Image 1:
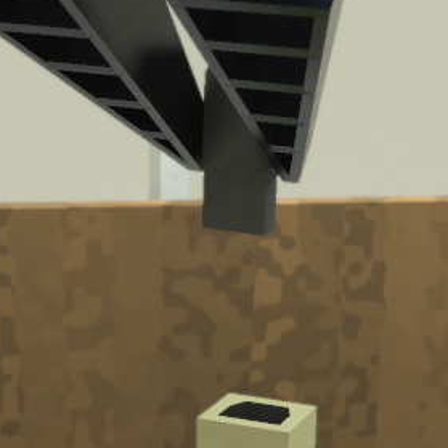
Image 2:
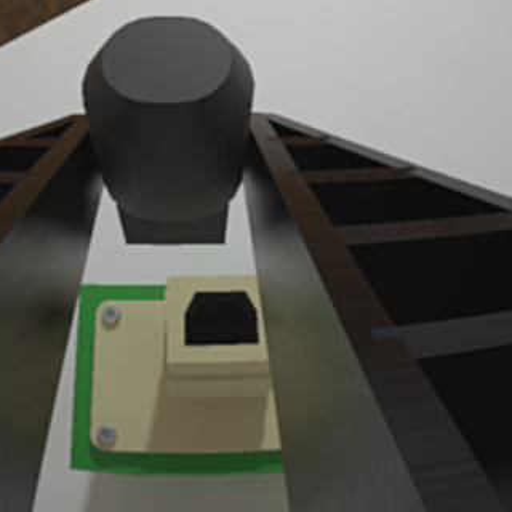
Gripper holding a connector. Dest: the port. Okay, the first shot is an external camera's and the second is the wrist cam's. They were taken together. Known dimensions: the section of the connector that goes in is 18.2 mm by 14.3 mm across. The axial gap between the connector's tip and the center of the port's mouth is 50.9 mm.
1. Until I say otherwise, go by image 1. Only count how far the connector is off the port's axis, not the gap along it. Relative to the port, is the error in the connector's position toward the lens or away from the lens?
Away from the lens
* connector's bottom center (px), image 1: (242, 227)
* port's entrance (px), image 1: (257, 412)
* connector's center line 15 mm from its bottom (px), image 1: (244, 173)
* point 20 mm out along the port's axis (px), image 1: (259, 344)
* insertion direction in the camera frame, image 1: [-0.03, 0.93, 0.35]
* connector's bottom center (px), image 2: (175, 210)
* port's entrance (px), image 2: (221, 318)
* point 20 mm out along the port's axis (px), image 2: (222, 296)
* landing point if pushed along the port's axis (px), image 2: (185, 289)
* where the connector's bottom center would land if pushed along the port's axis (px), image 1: (238, 399)
